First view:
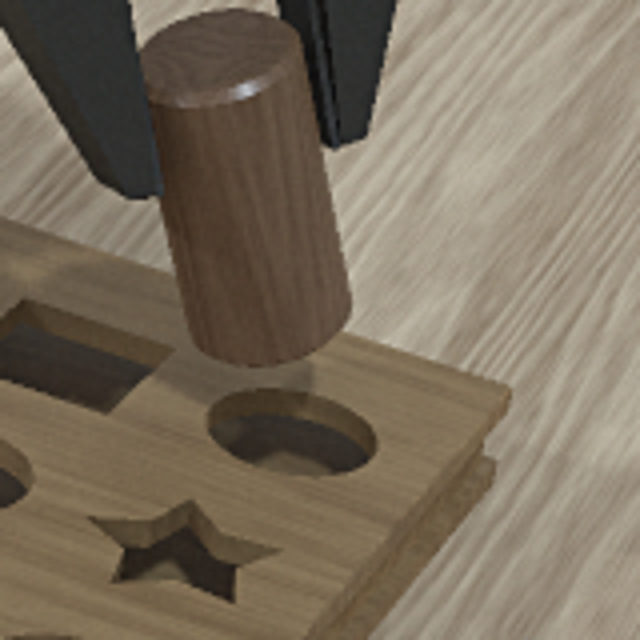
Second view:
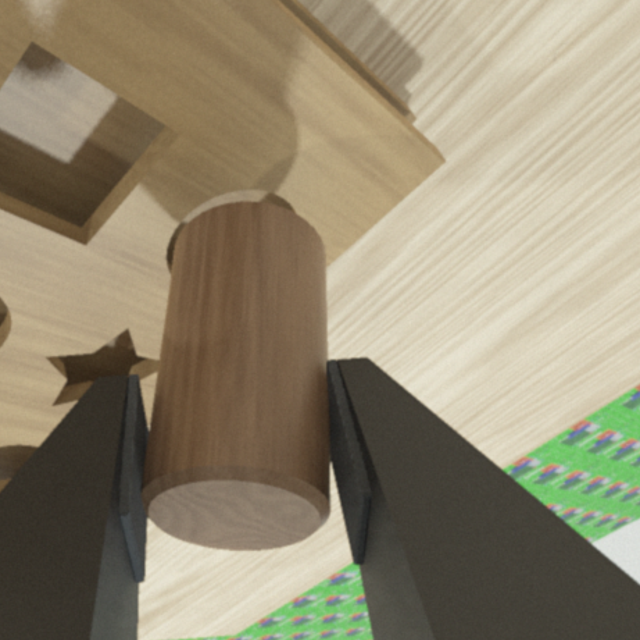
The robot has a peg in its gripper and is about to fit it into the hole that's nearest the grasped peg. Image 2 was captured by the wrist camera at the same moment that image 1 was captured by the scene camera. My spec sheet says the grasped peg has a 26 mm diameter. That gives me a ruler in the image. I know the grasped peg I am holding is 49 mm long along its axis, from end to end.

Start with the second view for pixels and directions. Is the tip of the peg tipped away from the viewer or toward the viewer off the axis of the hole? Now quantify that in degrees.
away, 6 degrees

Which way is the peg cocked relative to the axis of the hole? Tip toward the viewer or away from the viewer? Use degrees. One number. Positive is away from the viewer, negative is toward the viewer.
6

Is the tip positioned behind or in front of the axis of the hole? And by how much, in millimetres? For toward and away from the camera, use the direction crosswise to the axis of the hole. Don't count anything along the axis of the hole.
in front, 10.9 mm

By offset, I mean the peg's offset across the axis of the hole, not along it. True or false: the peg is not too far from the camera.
True

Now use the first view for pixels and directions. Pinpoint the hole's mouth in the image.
[291, 432]

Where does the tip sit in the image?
[272, 322]

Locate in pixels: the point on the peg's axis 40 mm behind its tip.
[224, 103]

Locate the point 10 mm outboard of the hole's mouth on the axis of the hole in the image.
[301, 375]

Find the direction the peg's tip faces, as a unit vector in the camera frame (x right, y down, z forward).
[0.16, 0.73, 0.66]

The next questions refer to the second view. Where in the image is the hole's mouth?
[233, 246]

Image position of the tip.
[250, 254]

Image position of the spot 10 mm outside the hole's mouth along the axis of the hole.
[249, 283]

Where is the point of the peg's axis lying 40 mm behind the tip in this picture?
[237, 459]

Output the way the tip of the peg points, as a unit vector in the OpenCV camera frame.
[0.06, -0.84, 0.54]

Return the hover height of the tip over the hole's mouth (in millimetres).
13.2 mm

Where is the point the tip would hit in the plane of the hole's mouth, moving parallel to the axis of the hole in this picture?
[228, 203]

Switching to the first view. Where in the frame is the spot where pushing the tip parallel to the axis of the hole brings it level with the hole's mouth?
[259, 396]

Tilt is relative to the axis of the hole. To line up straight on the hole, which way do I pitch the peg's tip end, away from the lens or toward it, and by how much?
Toward the lens, 9°
